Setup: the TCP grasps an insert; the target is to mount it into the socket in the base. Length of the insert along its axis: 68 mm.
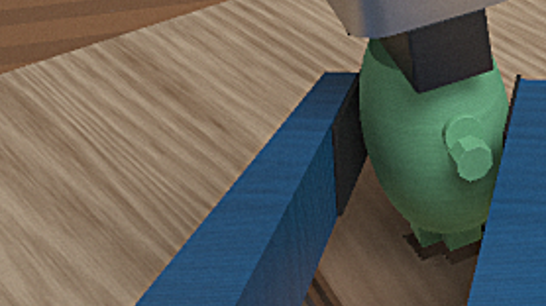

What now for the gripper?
Swing the insert's top 7° right, pivoting on its bottom. Roll it 8° counterclockwise, as seen from its top. Move the insert 2 mm away from the camera. Then push it straight in.
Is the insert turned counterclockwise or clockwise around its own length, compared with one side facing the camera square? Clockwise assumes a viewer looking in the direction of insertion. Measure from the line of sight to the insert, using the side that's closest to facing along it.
counterclockwise
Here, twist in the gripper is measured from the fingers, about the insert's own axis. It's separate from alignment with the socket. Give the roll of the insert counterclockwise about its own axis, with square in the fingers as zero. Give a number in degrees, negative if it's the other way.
+29
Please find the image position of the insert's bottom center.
(453, 225)
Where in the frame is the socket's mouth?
(452, 231)
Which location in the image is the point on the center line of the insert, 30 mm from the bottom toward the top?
(427, 64)
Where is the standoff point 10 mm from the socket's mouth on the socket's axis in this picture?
(451, 180)
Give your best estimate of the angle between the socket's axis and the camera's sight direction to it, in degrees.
53°
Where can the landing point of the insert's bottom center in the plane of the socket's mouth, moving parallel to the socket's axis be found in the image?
(453, 238)
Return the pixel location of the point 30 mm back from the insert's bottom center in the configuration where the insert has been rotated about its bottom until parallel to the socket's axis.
(449, 64)
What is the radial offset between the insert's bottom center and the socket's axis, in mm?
2 mm
